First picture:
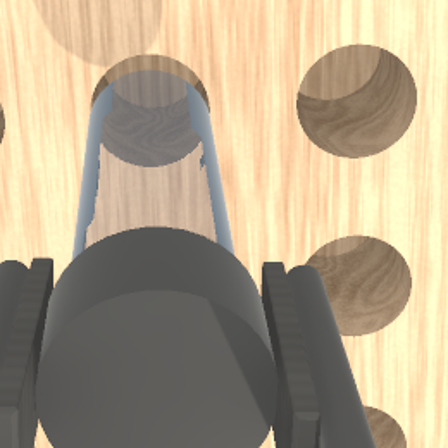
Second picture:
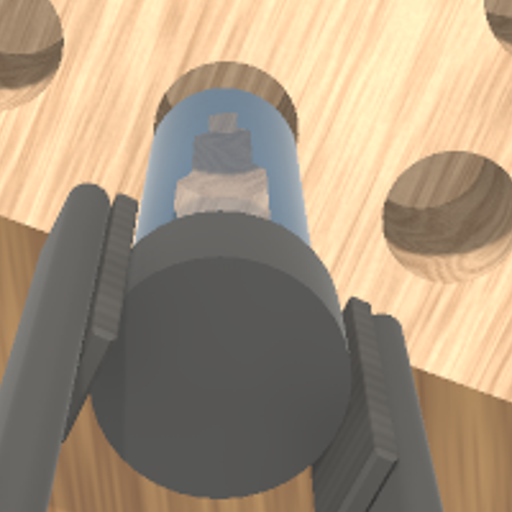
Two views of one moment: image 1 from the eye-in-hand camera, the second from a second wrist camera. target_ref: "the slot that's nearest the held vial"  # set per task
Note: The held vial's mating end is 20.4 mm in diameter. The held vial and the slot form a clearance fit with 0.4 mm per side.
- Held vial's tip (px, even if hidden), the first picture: [149, 125]
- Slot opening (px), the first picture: [150, 111]
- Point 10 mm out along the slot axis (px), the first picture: [149, 131]
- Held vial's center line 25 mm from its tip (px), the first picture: [151, 188]
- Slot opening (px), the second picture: [226, 131]
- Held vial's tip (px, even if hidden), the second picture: [223, 157]
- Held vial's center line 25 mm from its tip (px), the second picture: [223, 213]
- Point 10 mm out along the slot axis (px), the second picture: [227, 152]
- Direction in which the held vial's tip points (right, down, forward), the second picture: [-0.03, -0.26, 0.97]
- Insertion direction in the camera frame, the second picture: [-0.04, -0.29, 0.95]
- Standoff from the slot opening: 9.7 mm
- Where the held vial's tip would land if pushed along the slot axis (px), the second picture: [223, 136]
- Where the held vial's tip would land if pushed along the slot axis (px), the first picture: [150, 107]
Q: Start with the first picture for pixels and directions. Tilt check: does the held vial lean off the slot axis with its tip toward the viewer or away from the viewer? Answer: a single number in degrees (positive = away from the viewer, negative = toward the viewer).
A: -1
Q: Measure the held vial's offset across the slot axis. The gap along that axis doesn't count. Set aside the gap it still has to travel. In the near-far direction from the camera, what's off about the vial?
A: It's too near the camera.
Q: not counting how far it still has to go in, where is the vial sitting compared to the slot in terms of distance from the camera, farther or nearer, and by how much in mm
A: nearer, 0.9 mm
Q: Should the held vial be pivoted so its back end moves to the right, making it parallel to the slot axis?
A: No
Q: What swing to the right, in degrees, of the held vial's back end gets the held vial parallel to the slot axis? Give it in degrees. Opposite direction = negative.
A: -2
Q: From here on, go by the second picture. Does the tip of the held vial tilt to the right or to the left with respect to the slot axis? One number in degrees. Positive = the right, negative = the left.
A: +1
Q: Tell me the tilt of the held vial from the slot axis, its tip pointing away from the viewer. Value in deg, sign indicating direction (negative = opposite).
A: +2
